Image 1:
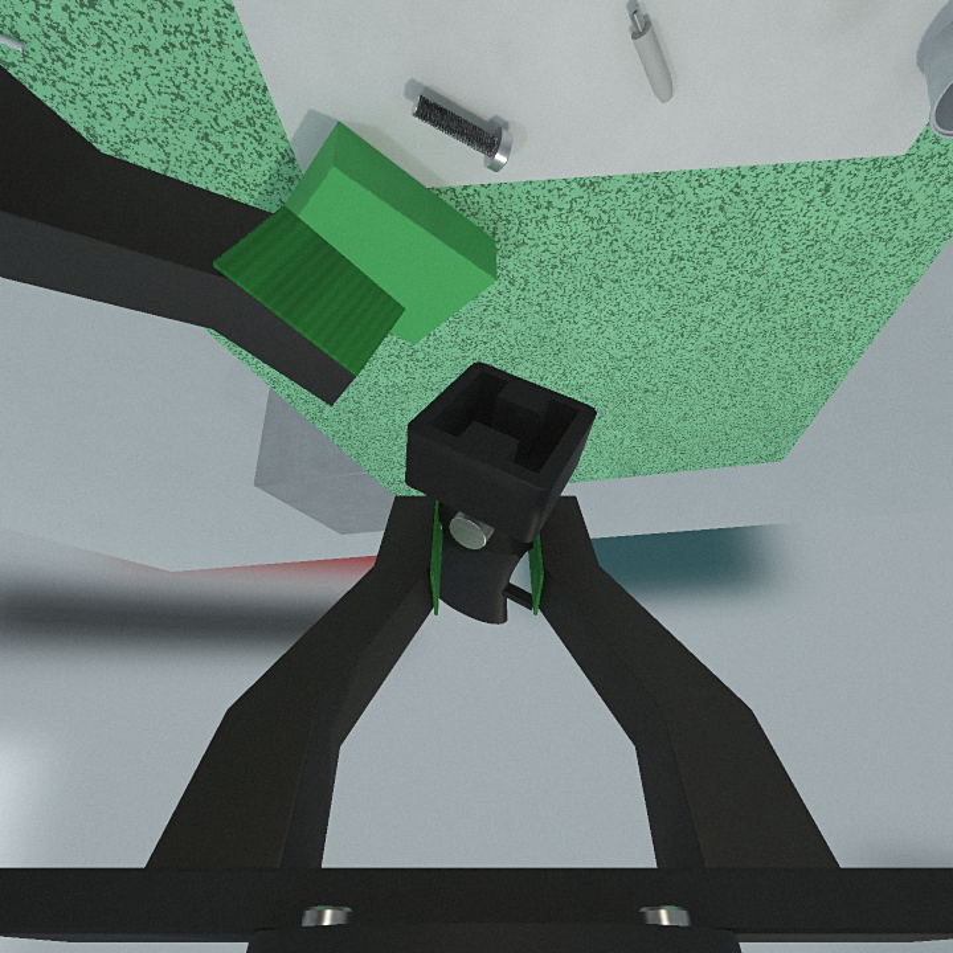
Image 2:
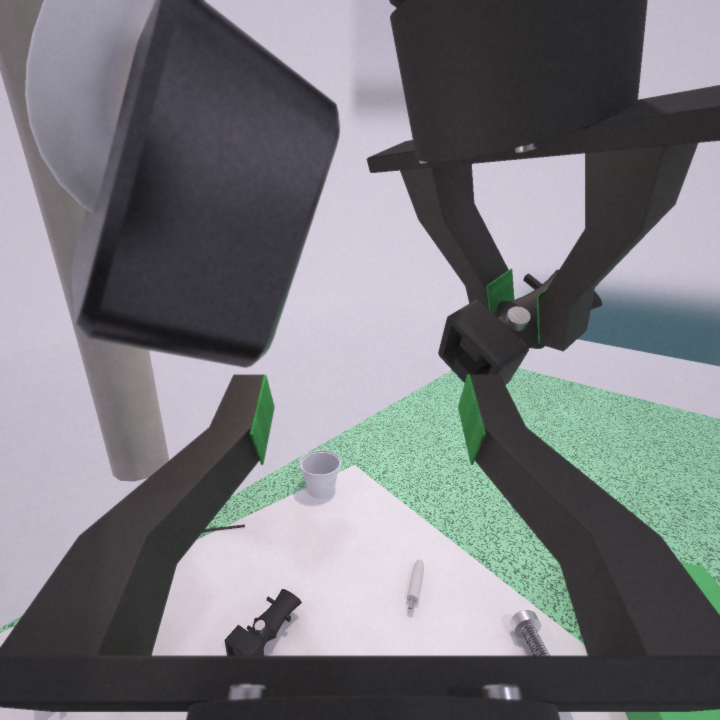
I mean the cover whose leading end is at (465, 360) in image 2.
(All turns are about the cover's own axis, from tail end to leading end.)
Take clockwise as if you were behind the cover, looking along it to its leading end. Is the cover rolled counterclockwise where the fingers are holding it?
yes
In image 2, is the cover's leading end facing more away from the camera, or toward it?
toward
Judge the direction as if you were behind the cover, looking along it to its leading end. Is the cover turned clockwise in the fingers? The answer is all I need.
no
